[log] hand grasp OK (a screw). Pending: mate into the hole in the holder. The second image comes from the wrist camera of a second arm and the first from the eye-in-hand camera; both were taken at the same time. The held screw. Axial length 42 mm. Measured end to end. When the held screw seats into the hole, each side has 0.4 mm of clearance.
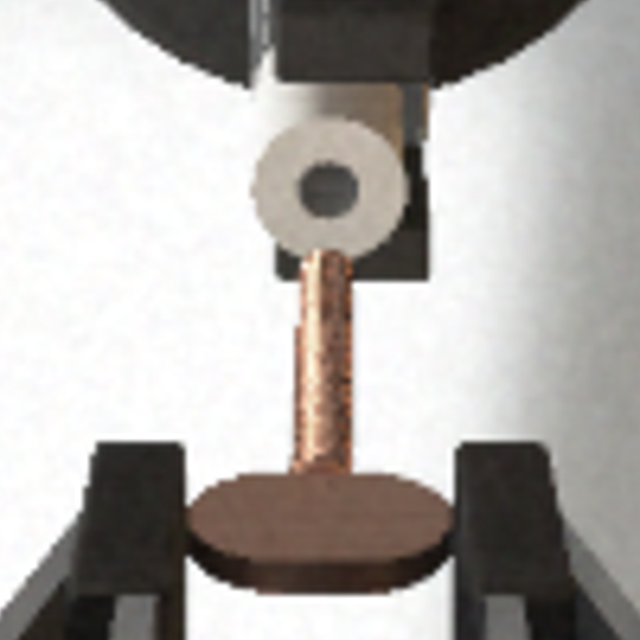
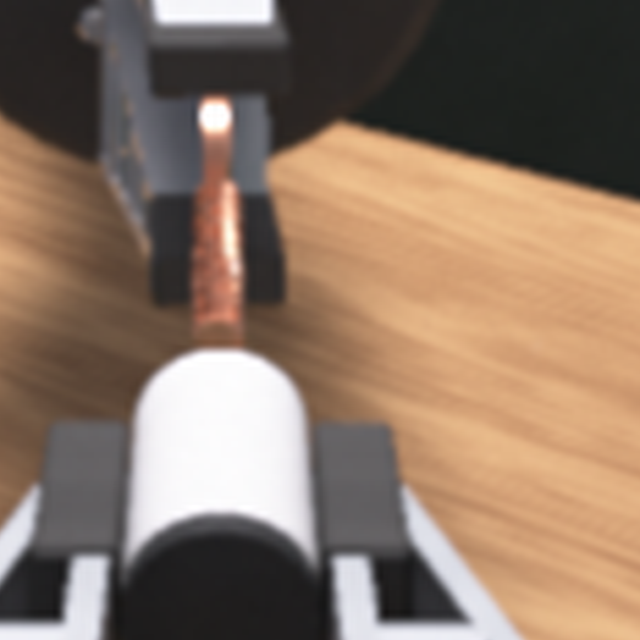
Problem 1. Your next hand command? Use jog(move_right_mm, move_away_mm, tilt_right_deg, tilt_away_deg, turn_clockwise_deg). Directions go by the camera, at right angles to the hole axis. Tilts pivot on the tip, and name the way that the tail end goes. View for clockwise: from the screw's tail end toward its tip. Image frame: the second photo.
jog(0.2, 0.2, 0, 1, 0)
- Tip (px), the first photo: x=326, y=271
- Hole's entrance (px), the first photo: x=328, y=190
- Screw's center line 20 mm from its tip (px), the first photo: x=323, y=398
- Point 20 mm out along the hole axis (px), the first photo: x=328, y=300
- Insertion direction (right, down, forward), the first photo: [0.00, -0.38, 0.92]
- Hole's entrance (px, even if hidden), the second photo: x=220, y=430
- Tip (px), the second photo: x=218, y=340
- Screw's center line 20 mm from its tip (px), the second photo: x=217, y=246
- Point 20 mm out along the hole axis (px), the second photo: x=220, y=320
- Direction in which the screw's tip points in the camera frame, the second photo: [0.00, 0.33, -0.94]
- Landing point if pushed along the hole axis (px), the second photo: x=218, y=428
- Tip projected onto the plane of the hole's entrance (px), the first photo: x=326, y=188
